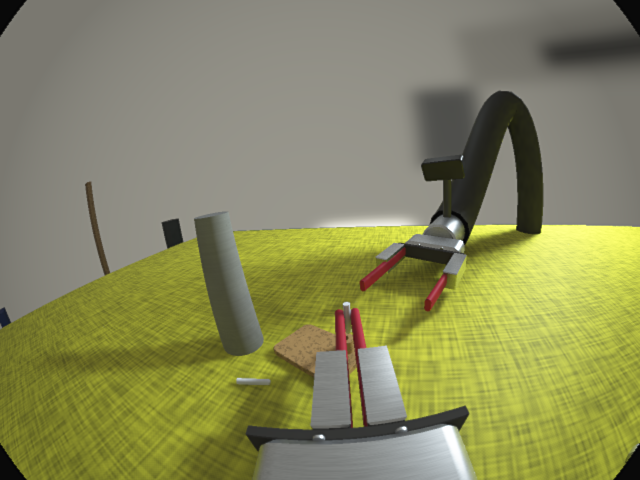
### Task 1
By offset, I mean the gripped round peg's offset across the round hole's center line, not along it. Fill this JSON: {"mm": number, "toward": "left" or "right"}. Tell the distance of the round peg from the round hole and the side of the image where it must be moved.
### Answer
{"mm": 3.2, "toward": "left"}

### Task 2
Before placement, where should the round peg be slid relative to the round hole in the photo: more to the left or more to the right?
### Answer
It should be slid more to the left.
